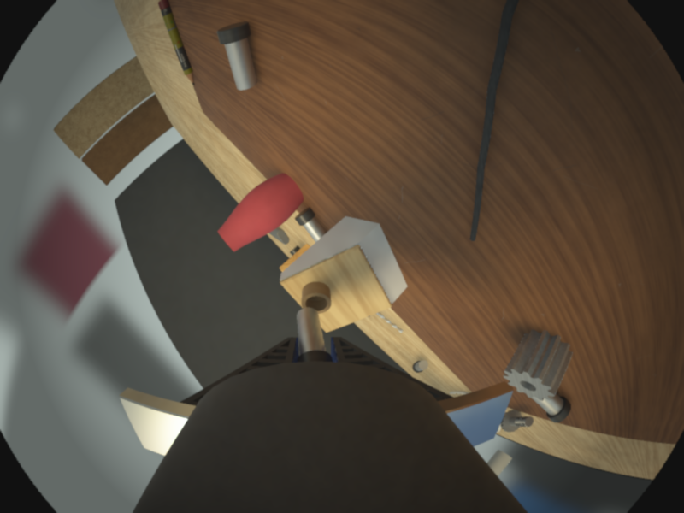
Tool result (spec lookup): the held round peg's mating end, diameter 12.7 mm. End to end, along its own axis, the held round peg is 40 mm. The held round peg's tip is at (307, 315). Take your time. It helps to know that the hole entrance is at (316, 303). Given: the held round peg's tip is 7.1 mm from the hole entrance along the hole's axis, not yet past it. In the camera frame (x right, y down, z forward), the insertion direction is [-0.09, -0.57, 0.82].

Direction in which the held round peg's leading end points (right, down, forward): [-0.20, -0.48, 0.85]
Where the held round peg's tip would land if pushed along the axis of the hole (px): (307, 306)
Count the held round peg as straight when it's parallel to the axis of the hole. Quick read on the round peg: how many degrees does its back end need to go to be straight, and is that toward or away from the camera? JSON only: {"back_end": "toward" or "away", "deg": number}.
{"back_end": "away", "deg": 6}
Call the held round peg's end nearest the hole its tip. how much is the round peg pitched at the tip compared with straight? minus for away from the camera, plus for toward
-6°
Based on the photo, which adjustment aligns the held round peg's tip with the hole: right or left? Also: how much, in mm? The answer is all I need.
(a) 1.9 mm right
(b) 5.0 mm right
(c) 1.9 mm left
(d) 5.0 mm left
b
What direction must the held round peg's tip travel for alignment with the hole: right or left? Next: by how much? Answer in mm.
5.0 mm right
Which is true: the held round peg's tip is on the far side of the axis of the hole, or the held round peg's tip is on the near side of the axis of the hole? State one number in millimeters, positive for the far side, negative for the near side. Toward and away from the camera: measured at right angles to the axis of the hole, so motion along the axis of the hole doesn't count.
2.6
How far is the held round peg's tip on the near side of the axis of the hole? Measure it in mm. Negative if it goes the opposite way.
-2.6
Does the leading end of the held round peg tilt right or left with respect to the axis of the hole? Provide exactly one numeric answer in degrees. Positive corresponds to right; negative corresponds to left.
-6
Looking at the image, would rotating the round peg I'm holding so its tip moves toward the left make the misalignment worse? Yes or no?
Yes
